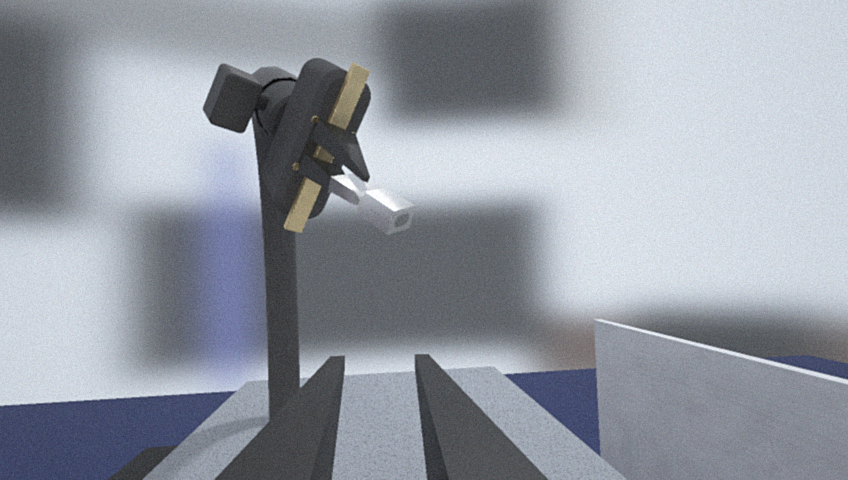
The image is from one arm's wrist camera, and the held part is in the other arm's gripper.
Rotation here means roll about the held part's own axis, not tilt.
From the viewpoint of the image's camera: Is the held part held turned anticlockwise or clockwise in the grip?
anticlockwise
